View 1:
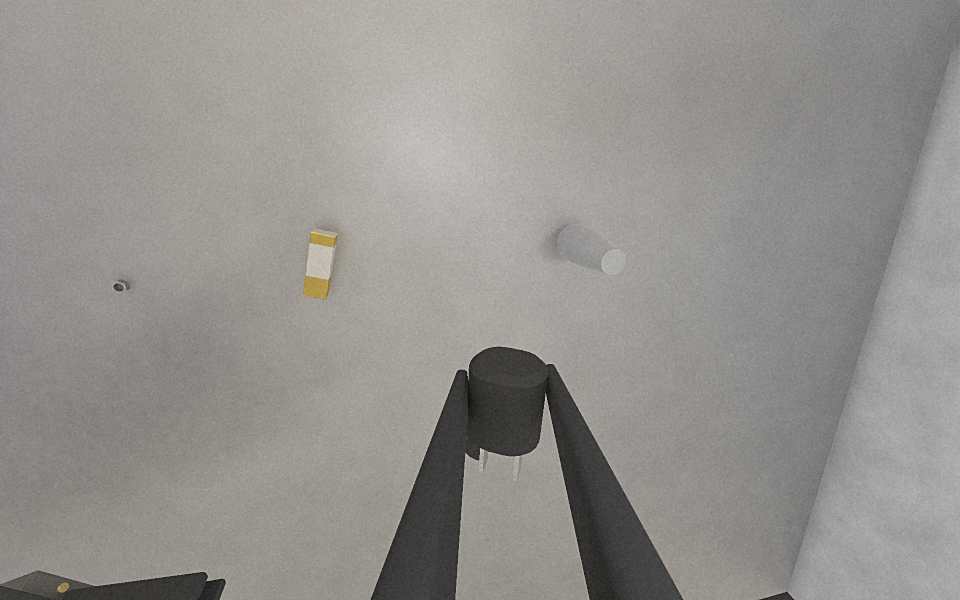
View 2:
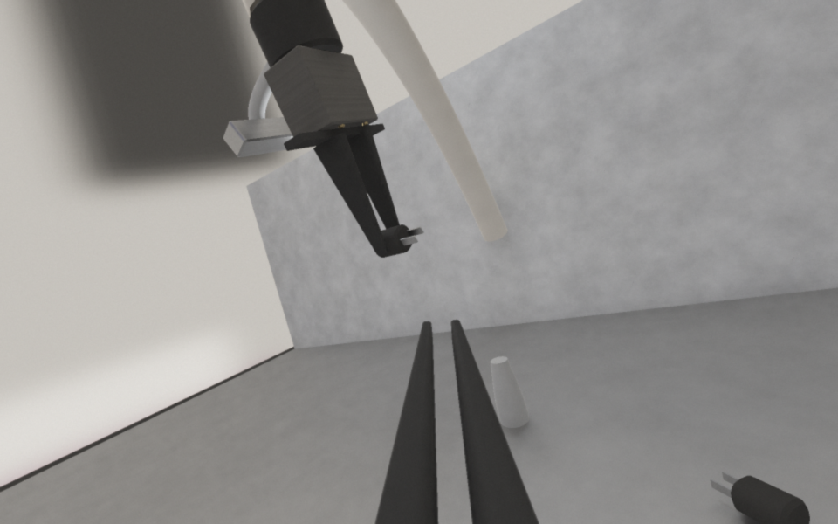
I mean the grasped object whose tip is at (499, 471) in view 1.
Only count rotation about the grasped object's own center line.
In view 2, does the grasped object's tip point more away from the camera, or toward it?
Toward
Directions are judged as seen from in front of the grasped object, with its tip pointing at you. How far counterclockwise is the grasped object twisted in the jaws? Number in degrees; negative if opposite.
16
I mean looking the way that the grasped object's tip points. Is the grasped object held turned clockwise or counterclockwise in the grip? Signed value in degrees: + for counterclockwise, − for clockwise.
-16
